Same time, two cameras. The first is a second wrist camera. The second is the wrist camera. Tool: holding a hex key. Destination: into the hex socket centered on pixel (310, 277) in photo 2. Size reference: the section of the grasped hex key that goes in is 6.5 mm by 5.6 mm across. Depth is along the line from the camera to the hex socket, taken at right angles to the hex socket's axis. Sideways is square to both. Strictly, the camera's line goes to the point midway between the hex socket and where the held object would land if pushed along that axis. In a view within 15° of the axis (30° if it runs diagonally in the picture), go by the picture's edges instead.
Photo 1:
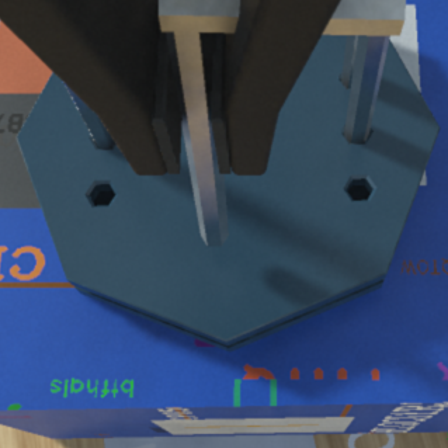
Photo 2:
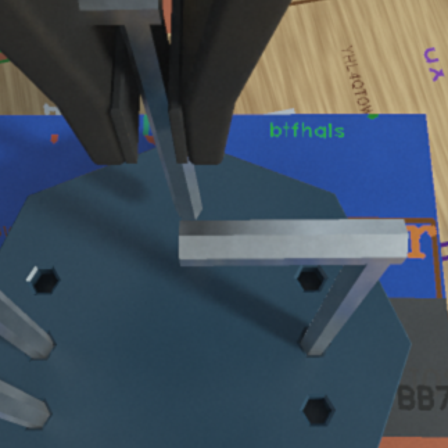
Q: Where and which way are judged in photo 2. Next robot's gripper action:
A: Swing the hex key's back end 3° to the right, pivoting on its leading end. Move the hex key 31 mm to the right and 10 mm toward the viewer. Then guide it straight in.
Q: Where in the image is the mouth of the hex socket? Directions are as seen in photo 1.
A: (101, 193)
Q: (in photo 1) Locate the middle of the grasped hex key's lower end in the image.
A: (214, 235)
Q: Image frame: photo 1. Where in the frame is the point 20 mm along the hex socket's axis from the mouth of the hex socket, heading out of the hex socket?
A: (79, 157)
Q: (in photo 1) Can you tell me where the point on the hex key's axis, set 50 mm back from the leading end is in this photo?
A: (201, 125)
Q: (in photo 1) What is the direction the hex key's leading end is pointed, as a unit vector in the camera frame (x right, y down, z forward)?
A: [-0.03, 0.33, 0.94]
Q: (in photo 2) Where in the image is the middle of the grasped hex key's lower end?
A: (189, 209)
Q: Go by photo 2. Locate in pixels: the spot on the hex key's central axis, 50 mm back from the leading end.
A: (163, 108)
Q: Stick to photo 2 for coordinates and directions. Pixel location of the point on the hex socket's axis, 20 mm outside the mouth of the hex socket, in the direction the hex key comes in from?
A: (322, 251)
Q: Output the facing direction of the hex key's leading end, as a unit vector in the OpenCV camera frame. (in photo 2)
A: [0.03, 0.28, 0.96]
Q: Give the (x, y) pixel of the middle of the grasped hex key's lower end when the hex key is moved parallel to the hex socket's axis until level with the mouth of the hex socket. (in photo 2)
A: (190, 221)
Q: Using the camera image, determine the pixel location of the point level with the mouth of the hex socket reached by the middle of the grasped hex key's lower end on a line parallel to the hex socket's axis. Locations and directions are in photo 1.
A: (218, 247)
